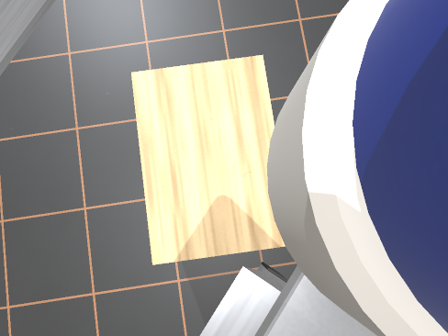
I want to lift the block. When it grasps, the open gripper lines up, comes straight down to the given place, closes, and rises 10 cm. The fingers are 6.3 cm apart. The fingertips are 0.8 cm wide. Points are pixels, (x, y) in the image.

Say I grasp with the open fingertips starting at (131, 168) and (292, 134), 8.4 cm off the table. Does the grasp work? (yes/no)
no
